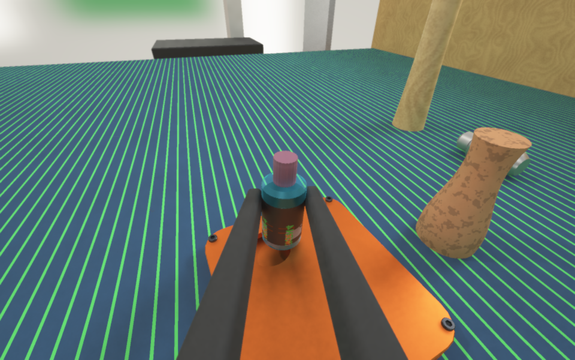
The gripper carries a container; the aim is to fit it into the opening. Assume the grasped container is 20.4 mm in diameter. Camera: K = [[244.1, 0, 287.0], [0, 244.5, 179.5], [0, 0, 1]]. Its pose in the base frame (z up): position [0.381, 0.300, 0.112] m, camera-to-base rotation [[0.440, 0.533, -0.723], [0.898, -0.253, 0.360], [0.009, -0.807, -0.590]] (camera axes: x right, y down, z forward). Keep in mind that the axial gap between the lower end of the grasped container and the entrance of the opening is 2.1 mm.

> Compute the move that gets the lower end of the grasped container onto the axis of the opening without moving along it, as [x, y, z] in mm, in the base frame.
[2.0, -8.0, 0.0]
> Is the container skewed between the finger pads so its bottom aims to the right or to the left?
Left
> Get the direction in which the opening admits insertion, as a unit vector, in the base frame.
[0.00, 0.00, -1.00]
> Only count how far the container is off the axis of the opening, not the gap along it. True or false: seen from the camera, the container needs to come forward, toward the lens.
True
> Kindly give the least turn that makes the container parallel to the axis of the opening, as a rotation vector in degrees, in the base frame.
[2, -1, 0]
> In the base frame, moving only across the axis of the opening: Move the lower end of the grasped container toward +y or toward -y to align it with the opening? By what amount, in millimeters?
8 mm -y
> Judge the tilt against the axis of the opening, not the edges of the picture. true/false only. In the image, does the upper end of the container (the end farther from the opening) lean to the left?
false
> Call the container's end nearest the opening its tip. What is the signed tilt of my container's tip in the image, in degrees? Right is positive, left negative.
-2°
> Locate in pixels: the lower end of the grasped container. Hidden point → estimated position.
[281, 236]
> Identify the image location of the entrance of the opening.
[269, 247]
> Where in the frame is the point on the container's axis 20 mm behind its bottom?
[283, 209]
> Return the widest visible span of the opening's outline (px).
44
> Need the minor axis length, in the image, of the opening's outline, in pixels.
35
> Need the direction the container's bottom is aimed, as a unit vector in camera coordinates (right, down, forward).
[-0.05, 0.81, 0.59]
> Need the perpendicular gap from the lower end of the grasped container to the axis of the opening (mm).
8
